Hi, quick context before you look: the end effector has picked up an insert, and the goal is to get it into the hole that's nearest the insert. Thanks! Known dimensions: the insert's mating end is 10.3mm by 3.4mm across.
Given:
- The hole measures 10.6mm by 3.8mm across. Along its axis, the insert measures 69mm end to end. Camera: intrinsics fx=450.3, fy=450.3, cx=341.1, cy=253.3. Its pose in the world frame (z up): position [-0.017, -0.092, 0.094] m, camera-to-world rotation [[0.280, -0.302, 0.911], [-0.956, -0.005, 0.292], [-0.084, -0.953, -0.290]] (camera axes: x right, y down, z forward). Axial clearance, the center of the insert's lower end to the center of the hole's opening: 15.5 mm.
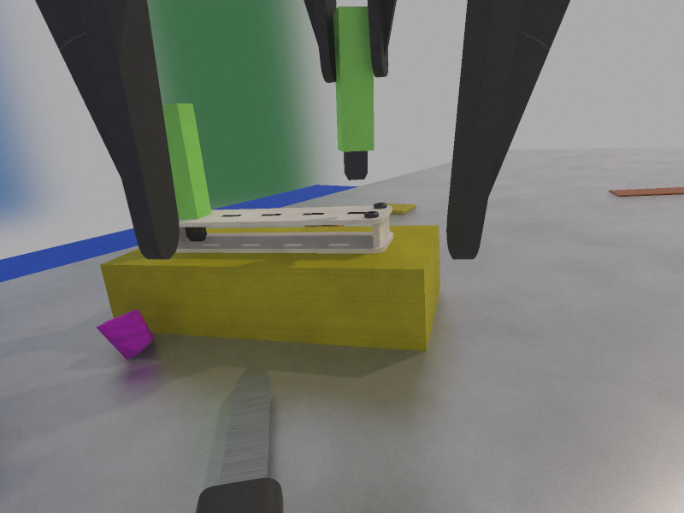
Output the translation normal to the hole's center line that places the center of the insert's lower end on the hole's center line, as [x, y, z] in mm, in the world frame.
[-0.1, 0.0, 0.0]

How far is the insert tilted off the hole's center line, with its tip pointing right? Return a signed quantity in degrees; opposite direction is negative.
-3.1

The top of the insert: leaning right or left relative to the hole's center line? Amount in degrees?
Right, 3.1°

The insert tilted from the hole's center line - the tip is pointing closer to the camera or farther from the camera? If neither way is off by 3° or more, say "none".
none

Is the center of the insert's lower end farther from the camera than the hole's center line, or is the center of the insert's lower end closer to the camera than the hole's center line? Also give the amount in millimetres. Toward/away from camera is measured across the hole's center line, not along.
Hard to tell from this view: somewhere between 4 mm closer and 6 mm farther. A closer look or another angle would help.

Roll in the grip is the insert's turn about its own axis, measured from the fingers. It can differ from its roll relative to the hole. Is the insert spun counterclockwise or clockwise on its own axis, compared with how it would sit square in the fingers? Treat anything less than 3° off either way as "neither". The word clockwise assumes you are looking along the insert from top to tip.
Counterclockwise

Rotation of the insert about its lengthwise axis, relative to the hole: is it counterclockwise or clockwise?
Counterclockwise

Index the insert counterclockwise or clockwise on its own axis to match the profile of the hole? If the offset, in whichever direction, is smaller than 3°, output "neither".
Clockwise

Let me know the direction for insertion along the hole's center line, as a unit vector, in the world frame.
[0.00, 0.00, -1.00]
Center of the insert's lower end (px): (356, 179)
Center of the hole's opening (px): (358, 212)
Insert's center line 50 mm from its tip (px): (353, 60)
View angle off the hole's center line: 78.1°
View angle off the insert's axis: 80.7°
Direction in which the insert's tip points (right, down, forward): [0.03, 0.95, 0.32]
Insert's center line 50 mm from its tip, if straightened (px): (347, 61)
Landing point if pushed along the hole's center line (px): (358, 212)
